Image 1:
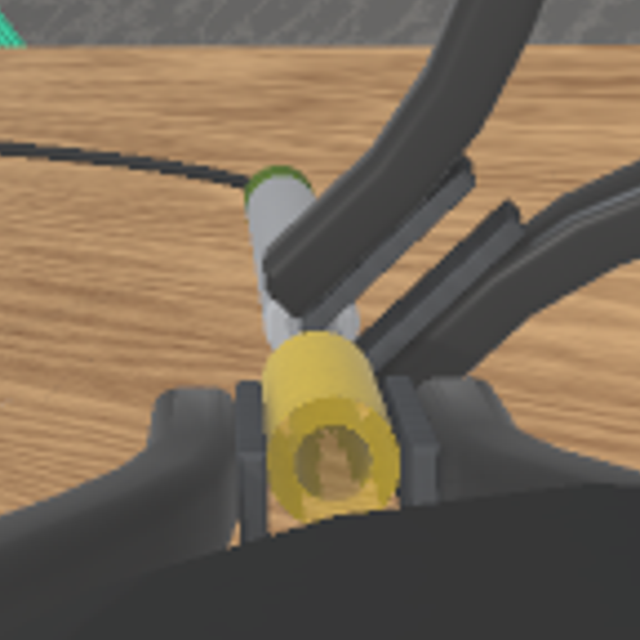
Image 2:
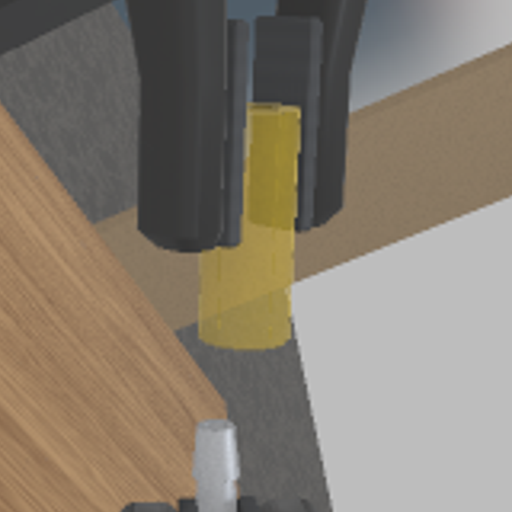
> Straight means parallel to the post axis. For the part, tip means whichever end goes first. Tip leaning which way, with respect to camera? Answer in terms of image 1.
Away from the camera.
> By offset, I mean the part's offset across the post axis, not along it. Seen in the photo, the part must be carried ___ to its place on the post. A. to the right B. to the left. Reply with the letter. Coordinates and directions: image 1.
A
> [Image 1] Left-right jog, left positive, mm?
-1.1 mm
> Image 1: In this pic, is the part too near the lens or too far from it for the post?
Too near
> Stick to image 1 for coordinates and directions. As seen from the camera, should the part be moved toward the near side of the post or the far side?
far
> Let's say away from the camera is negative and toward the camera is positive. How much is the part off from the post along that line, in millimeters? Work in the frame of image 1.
+3.3 mm
